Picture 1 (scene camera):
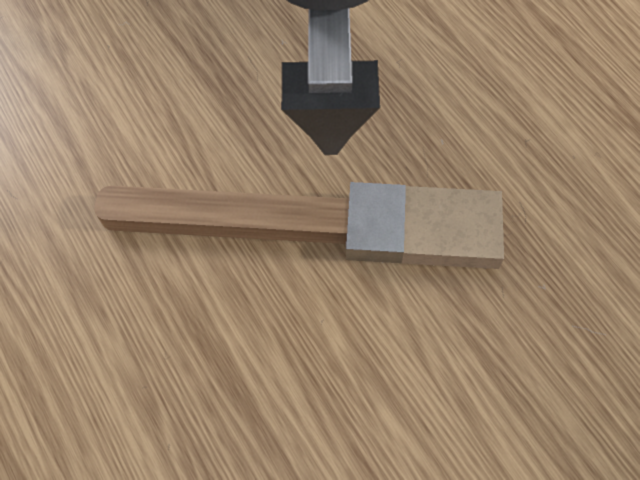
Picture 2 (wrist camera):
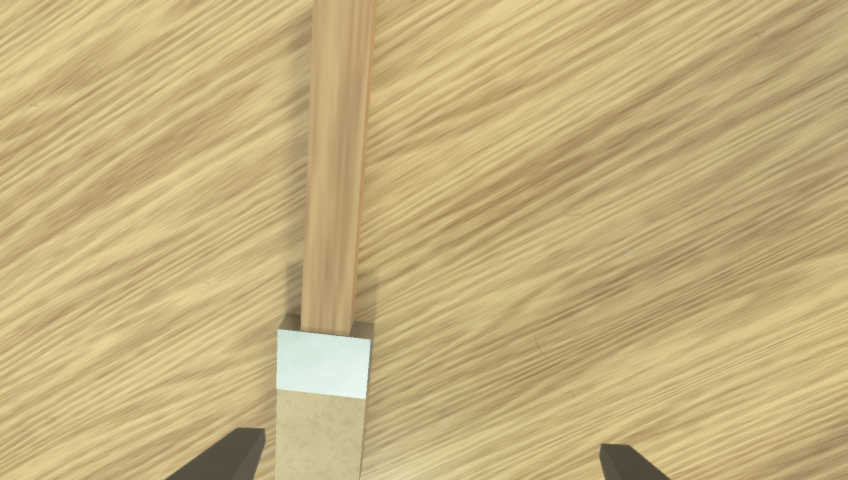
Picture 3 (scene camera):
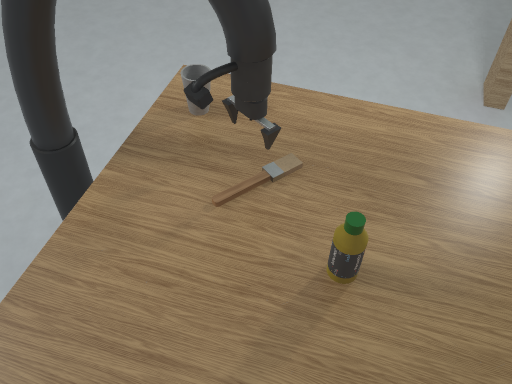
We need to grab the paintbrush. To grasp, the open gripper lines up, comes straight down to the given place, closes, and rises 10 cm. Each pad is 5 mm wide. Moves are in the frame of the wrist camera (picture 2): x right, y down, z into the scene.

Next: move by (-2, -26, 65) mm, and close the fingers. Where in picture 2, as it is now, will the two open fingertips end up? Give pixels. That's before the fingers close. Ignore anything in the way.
(308, 303) and (539, 312)

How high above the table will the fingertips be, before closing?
9 mm

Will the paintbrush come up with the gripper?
No
